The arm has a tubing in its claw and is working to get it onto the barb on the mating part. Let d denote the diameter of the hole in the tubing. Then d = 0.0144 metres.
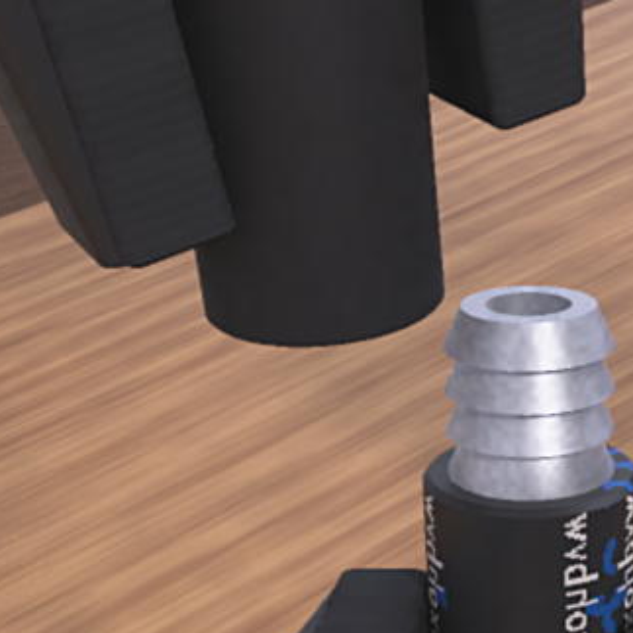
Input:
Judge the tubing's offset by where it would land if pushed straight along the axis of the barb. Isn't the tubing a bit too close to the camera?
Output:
Yes
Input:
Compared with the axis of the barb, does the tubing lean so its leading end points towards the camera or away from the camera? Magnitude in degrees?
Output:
away, 5°
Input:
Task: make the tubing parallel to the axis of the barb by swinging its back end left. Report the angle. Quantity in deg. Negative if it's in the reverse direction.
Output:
-2
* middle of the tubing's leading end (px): (326, 302)
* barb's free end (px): (528, 303)
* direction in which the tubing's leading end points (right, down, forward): [0.03, 0.85, 0.53]
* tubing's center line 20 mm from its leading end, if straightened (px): (305, 31)
